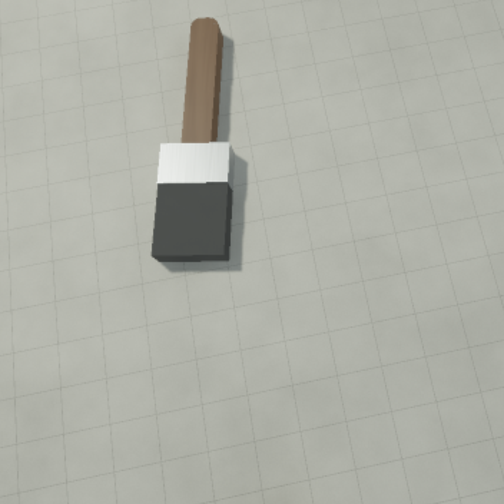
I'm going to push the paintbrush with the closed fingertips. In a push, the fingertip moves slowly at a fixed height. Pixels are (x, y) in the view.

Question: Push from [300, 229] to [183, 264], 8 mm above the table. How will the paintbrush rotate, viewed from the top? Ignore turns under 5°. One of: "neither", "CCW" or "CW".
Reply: CW

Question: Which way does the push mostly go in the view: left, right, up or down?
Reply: left
